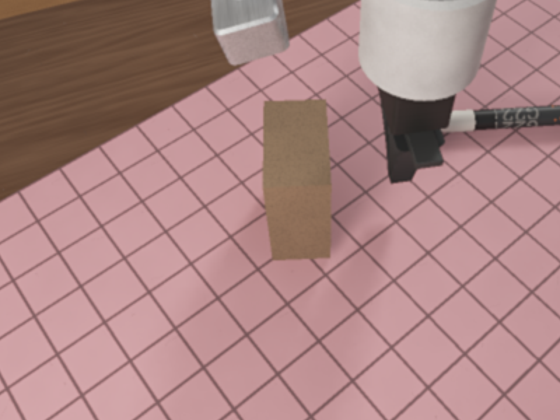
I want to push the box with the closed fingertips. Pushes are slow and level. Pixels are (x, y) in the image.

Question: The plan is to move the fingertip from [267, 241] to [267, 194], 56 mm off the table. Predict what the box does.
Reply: It slides, and turns clockwise by about 20° (seen from above).
